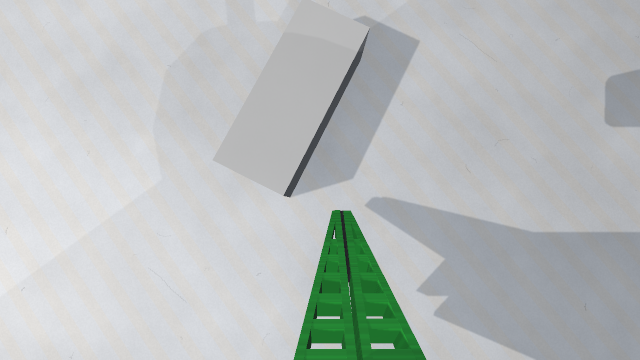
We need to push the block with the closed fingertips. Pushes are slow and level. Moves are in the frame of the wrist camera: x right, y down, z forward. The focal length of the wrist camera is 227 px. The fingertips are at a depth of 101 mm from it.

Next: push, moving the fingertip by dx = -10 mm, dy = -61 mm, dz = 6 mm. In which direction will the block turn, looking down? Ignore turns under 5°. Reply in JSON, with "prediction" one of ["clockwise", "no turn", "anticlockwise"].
{"prediction": "anticlockwise"}

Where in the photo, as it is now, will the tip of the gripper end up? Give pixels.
[318, 82]

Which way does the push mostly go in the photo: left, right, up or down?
up

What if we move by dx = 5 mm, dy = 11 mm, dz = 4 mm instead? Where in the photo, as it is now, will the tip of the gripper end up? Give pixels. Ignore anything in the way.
[350, 235]

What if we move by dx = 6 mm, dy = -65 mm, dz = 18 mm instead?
[348, 85]

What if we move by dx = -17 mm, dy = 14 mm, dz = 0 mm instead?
[303, 245]

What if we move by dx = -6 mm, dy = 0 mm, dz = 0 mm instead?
[327, 213]

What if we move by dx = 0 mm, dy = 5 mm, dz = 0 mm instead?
[341, 225]

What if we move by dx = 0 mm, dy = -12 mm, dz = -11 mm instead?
[344, 187]
